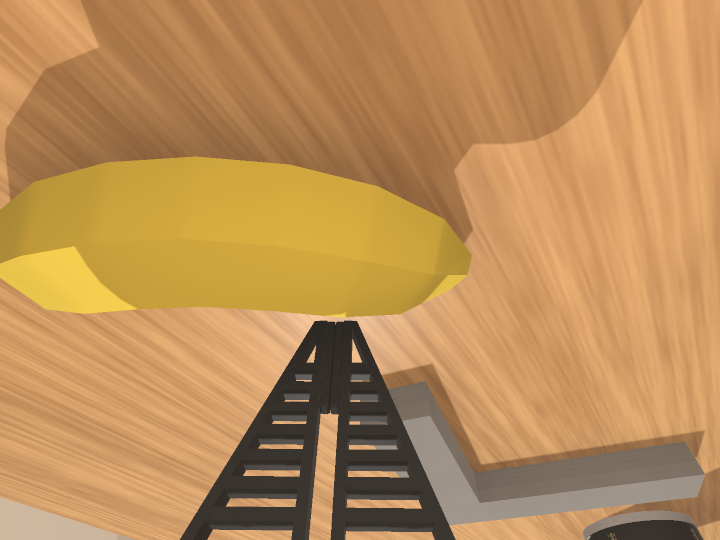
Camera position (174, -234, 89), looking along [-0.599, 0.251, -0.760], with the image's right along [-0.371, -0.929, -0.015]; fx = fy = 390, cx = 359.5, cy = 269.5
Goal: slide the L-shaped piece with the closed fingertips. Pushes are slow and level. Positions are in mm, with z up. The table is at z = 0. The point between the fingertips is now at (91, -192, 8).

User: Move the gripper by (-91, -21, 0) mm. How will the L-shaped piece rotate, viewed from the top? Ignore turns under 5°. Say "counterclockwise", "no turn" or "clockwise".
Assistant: no turn

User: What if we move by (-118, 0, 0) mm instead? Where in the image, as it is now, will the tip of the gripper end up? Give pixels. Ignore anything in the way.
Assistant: (434, 475)

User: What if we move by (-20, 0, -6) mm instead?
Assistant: (360, 347)

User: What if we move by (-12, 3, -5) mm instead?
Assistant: (343, 338)
